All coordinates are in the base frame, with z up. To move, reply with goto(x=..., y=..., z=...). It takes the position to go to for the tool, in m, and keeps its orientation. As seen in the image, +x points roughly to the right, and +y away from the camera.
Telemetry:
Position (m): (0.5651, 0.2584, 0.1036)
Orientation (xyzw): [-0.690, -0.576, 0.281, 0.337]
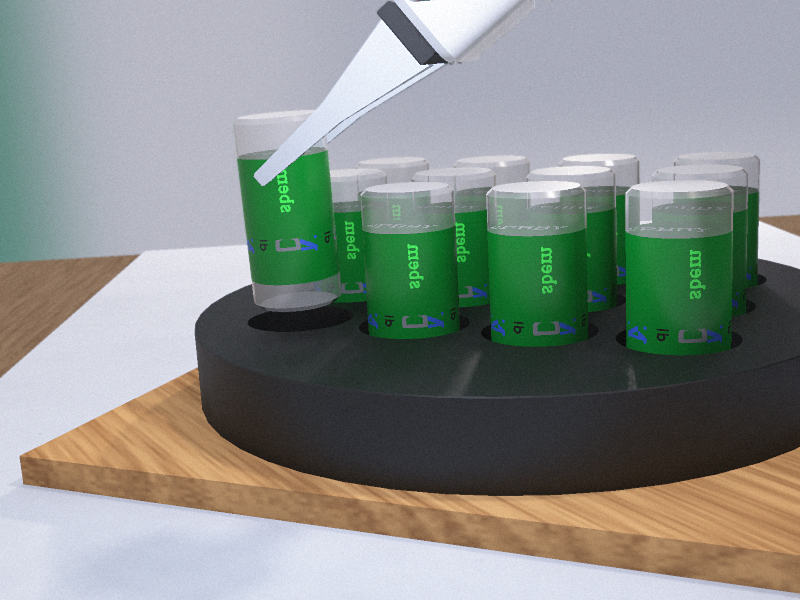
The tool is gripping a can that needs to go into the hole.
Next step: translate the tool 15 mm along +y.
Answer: goto(x=0.5651, y=0.2734, z=0.1036)
